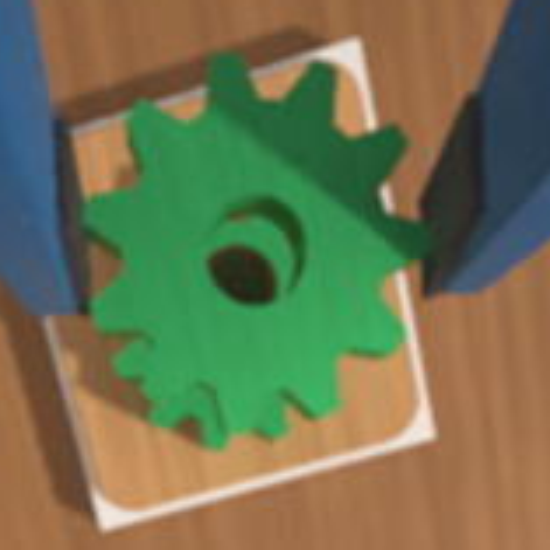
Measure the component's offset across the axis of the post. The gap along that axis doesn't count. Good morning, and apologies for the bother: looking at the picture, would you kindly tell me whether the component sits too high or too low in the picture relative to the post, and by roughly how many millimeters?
Too high, by 2 mm
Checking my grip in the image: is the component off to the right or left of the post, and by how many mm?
Right, 1 mm
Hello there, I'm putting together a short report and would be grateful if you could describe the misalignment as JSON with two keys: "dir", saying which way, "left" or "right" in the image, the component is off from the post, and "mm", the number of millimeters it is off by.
{"dir": "right", "mm": 1}
